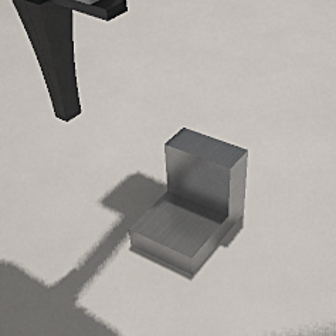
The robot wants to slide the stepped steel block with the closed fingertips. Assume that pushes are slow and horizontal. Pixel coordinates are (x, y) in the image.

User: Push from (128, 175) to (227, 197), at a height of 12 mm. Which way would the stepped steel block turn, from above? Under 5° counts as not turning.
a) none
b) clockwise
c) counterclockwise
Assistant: b
